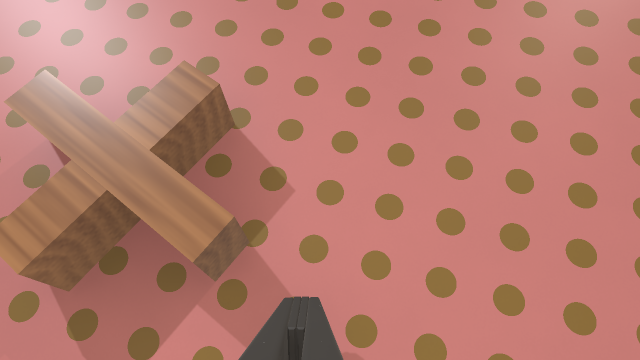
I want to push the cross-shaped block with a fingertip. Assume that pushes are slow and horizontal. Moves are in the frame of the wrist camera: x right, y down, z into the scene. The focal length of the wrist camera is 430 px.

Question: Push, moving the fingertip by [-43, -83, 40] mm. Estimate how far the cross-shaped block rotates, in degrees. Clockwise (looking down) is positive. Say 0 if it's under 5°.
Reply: -49

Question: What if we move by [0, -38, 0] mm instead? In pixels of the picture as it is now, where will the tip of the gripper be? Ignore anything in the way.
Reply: [302, 202]

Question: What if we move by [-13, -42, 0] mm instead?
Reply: [263, 190]
